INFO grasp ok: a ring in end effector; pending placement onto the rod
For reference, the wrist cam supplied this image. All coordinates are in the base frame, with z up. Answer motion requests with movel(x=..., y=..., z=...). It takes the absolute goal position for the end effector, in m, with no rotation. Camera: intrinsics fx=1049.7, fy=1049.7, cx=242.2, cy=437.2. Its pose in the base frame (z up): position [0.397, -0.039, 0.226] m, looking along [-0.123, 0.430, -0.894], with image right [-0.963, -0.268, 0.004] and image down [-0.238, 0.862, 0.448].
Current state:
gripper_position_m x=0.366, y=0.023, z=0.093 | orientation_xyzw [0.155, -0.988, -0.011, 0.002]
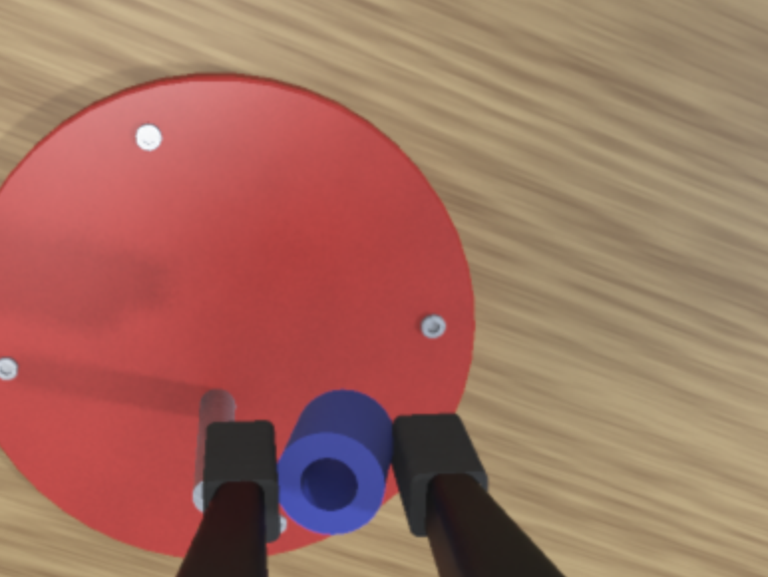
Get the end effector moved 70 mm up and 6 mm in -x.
movel(x=0.360, y=0.023, z=0.163)
